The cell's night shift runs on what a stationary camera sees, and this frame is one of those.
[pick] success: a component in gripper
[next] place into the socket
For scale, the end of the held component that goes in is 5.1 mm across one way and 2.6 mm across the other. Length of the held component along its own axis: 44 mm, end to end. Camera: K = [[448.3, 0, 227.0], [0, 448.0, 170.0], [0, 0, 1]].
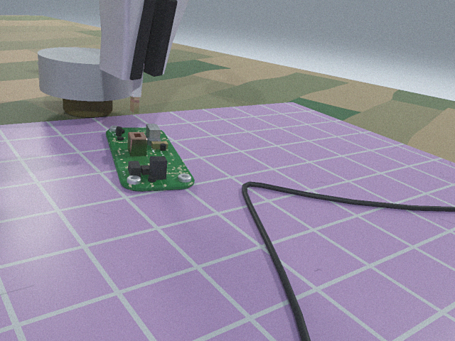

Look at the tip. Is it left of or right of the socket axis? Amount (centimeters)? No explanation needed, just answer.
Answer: left, 0.2 cm
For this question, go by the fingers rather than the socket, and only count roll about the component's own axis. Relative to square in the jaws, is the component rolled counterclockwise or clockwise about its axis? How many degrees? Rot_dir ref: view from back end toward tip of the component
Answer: Hard to tell from this view: somewhere between 54° clockwise and 9° clockwise. I'd look again from closer, or from another side.
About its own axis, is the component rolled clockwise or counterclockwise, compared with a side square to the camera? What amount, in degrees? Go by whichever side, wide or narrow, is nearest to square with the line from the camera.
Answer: Hard to tell from this view: somewhere between 8° counterclockwise and 53° counterclockwise. A closer look or another angle would help.
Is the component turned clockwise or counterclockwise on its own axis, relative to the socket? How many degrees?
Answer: Unclear from this view: somewhere between 22° clockwise and 23° counterclockwise. A closer look or another angle would help.
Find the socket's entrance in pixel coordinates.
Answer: [137, 135]
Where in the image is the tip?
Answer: [134, 111]
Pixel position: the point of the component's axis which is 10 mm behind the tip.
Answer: [135, 91]
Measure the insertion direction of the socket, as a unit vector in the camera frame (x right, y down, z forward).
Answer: [-0.11, 0.92, 0.38]
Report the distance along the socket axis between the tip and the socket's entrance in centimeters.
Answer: 1.2 cm
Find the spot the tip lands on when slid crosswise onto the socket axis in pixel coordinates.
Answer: [138, 112]
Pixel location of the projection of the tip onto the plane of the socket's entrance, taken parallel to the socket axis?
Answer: [133, 134]
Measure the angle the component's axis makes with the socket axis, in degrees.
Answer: 0°
